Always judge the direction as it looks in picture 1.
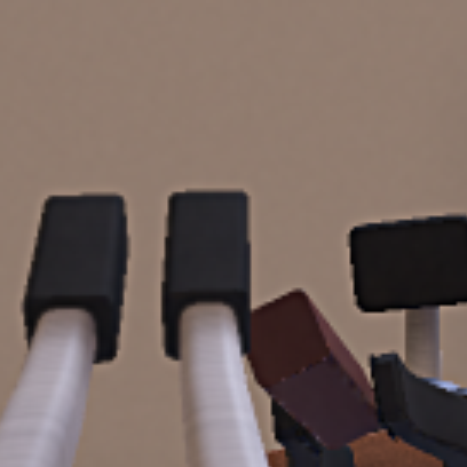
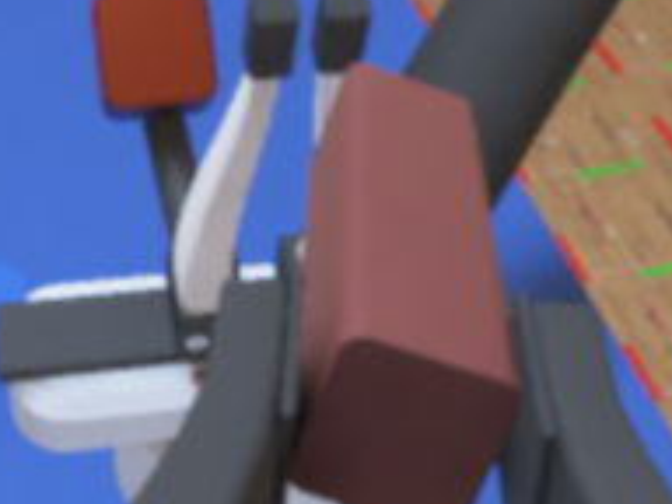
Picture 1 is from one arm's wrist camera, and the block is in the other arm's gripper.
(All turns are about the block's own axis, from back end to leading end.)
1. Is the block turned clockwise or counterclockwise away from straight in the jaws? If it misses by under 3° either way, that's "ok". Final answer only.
counterclockwise
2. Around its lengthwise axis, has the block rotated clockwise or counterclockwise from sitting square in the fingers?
counterclockwise
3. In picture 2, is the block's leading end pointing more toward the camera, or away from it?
away
